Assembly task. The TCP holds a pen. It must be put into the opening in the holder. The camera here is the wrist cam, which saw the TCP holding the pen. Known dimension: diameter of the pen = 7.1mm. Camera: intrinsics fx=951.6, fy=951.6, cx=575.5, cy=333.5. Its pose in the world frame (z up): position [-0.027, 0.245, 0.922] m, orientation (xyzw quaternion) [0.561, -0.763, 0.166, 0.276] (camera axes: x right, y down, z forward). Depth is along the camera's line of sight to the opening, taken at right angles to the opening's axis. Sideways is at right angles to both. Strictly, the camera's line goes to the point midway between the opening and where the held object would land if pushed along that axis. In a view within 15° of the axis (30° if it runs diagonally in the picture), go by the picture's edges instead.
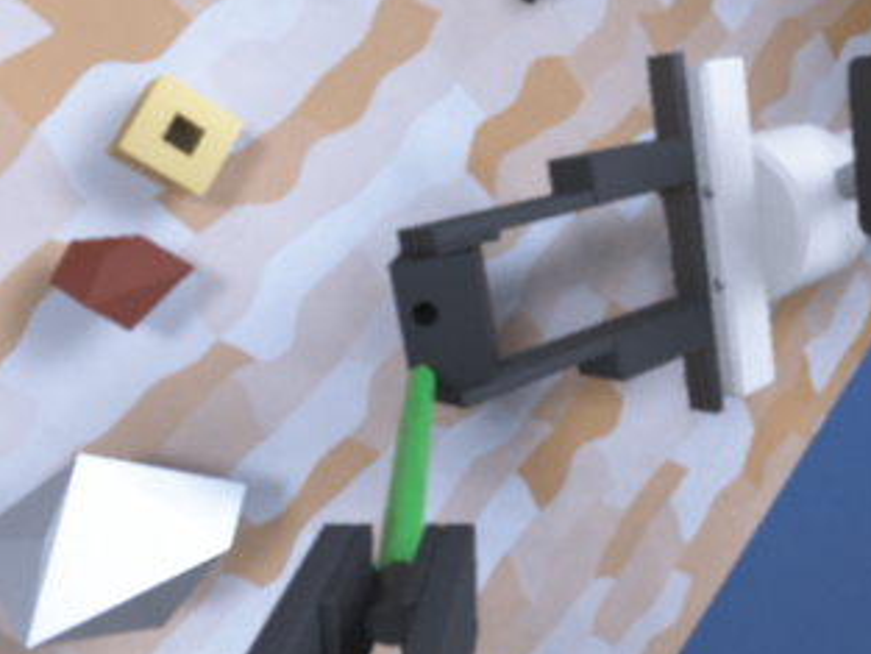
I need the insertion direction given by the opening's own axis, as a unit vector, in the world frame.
[0.00, -0.59, -0.81]
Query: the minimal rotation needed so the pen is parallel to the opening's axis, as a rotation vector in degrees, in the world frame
[-5, 1, -1]
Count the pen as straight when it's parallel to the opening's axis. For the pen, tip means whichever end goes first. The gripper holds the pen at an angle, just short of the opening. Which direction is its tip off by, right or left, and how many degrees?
Left, 4 degrees
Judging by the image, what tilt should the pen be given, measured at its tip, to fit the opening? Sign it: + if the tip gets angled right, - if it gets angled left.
4°
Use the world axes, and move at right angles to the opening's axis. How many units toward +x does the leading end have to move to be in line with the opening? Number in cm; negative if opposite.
+1.3
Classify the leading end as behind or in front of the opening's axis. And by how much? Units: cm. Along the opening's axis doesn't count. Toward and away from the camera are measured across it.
1.2 cm behind
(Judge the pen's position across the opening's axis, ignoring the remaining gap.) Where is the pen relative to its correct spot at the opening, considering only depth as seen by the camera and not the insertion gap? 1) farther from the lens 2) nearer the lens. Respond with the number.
1
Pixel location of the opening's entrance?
x=425, y=314
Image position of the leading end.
x=422, y=366
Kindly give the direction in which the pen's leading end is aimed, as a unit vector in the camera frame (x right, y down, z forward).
[-0.12, -0.23, 0.96]
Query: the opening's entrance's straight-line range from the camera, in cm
27.1 cm
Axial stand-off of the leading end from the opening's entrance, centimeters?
Can't tell exactly when looking along the axis: roughly 0 to 2.3 cm. A side view would help.
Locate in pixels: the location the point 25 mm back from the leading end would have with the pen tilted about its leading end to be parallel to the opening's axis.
x=410, y=392
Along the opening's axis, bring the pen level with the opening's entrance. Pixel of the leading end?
x=425, y=359
